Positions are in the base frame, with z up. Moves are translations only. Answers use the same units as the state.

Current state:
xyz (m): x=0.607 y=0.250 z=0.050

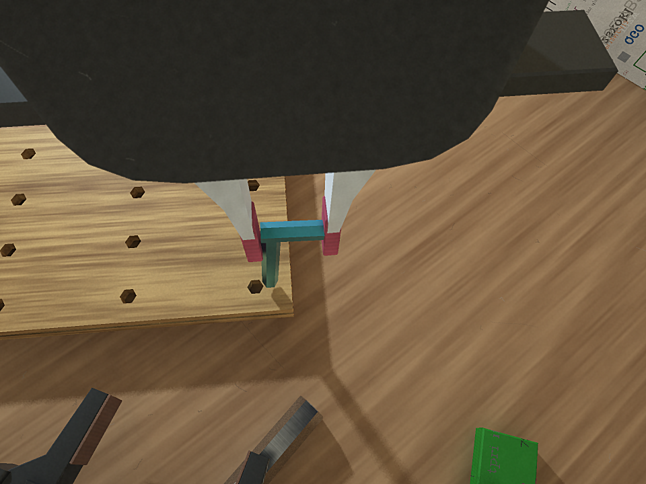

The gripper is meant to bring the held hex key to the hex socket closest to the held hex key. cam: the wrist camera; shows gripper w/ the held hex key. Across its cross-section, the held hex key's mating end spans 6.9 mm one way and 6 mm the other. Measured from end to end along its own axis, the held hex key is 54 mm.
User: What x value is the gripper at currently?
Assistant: 0.607 m
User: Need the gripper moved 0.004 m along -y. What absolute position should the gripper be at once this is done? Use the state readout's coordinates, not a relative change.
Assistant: x=0.607 y=0.246 z=0.050
